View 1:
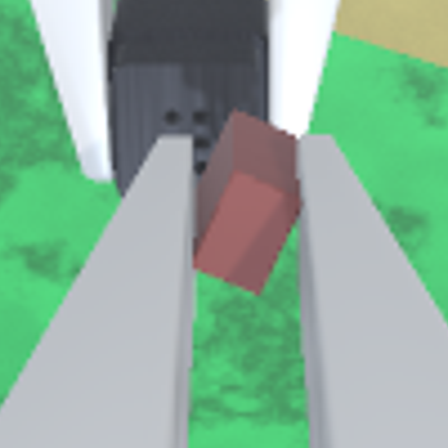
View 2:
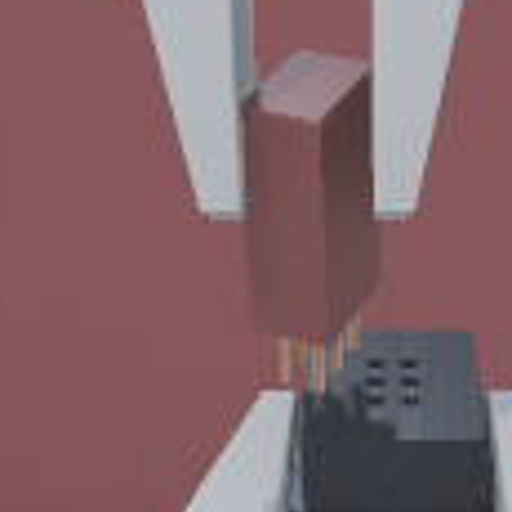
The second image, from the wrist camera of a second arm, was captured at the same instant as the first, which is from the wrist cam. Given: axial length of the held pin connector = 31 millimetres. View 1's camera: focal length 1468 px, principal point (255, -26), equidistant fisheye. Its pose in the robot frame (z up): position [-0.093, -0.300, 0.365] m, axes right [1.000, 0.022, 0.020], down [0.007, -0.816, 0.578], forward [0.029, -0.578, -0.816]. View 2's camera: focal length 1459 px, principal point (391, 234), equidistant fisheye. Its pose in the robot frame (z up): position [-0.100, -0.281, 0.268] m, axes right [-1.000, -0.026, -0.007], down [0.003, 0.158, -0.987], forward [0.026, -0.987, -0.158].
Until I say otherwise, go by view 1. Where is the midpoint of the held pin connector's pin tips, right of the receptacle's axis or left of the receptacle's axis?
Right

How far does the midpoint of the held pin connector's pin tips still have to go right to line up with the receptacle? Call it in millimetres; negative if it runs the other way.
-6.9

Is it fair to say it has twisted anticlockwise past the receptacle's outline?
No

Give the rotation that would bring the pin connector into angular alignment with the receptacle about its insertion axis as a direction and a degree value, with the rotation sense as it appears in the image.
anticlockwise 24 deg

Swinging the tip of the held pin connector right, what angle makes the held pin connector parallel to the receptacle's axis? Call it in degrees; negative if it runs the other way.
0

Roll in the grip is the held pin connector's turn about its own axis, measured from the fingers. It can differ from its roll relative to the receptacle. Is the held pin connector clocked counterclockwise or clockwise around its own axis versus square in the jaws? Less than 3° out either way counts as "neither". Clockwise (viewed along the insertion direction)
Clockwise

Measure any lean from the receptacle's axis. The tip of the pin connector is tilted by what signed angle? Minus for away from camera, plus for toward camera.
-9°

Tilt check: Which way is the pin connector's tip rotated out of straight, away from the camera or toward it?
The tip is rotated 9° away from the camera.
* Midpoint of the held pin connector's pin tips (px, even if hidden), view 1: (243, 147)
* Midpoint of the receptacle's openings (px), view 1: (187, 143)
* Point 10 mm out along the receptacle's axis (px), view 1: (184, 180)
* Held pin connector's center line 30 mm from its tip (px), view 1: (246, 232)
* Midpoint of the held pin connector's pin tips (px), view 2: (320, 362)
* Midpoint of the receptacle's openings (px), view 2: (391, 381)
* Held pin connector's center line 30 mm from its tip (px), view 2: (308, 90)
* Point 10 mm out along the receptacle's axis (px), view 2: (391, 291)
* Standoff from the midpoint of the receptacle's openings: 2.5 mm
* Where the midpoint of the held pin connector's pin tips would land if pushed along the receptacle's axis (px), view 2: (321, 384)
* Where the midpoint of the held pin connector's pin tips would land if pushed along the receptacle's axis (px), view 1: (243, 138)

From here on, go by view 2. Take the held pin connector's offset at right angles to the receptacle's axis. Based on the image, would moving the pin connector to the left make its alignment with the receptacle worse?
Yes

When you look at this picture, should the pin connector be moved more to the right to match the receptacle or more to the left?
right

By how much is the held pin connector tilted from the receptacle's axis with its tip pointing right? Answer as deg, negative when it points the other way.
1
